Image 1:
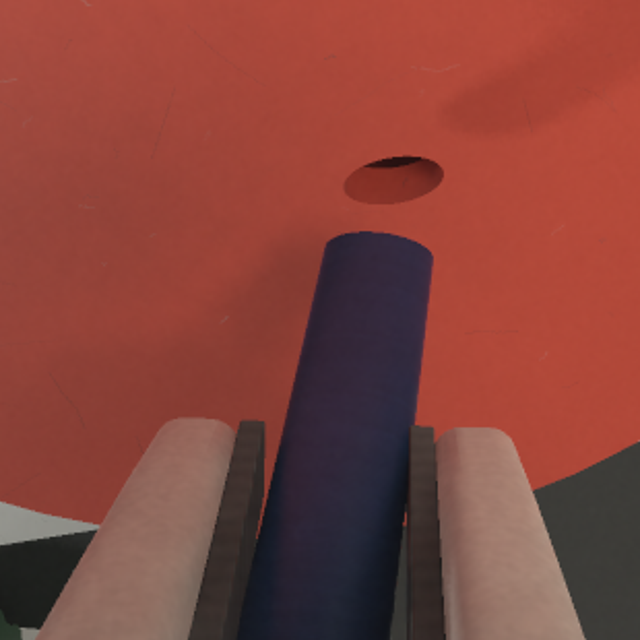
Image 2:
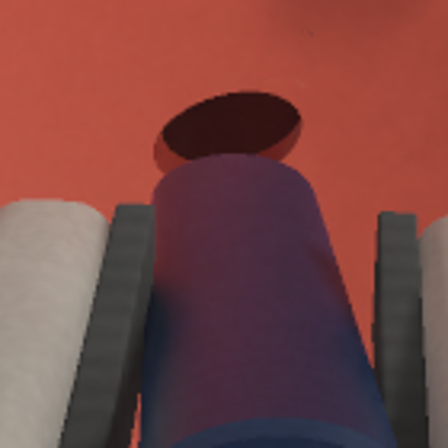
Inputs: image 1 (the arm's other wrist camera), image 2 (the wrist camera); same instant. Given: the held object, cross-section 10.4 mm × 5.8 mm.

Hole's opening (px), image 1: [393, 180]
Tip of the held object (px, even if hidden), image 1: [379, 250]
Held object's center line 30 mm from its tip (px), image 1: [328, 549]
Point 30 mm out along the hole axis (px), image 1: [387, 420]
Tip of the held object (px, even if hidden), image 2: [233, 198]
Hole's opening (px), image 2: [227, 138]
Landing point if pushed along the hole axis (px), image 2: [243, 152]
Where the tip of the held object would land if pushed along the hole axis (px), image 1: [382, 173]
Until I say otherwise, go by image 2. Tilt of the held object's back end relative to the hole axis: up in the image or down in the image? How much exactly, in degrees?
Up, 2°
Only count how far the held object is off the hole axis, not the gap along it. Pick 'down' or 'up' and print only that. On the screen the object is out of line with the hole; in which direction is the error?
down
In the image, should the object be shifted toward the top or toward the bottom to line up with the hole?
Toward the top
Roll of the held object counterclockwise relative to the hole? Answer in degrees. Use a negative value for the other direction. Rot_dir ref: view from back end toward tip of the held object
-17
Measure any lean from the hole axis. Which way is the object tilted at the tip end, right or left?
Left
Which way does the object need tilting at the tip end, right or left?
Right
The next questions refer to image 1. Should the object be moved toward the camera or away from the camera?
away from the camera
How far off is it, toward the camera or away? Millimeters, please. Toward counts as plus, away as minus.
+0.9 mm
